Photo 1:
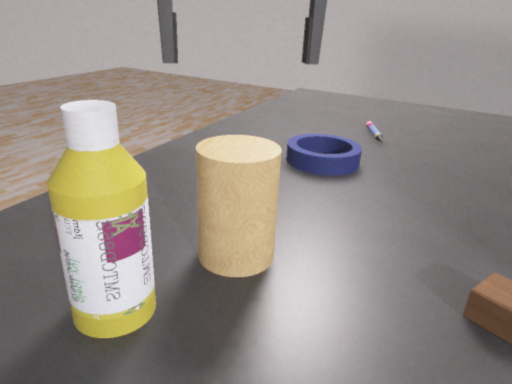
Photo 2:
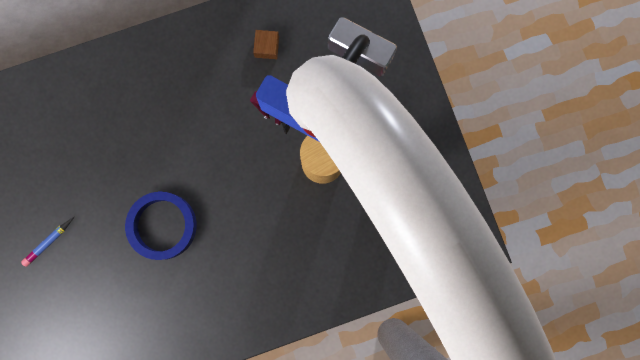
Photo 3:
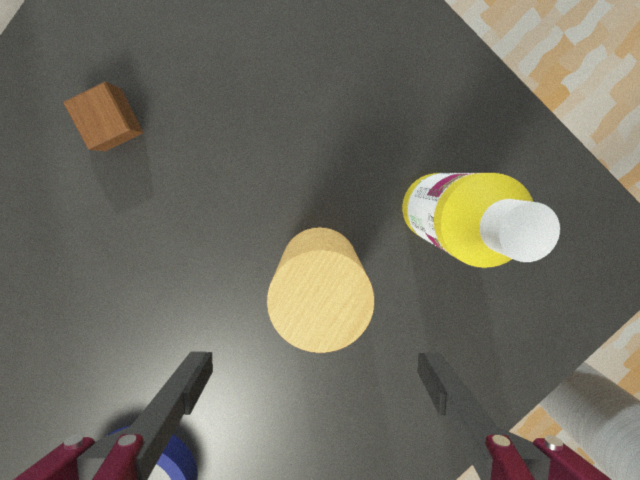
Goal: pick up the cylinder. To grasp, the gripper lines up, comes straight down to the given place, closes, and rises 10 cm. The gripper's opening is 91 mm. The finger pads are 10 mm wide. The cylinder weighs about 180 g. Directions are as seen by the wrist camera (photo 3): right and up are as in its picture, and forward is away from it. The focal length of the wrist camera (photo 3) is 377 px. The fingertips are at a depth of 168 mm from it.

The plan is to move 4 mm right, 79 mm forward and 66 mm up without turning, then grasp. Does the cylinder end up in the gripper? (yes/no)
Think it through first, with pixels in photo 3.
Open fingertips: (252, 221) and (392, 222)
Their height above the table: 68 mm
Way in: clear.
Between the pads: nothing. They close 8 mm to the side of it.
Answer: no

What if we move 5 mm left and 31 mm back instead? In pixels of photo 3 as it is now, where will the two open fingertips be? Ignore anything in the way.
(175, 389) and (426, 390)

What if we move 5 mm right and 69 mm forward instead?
(251, 326) and (397, 326)

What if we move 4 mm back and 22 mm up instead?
(210, 313) and (420, 314)

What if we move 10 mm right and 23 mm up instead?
(234, 309) and (439, 310)
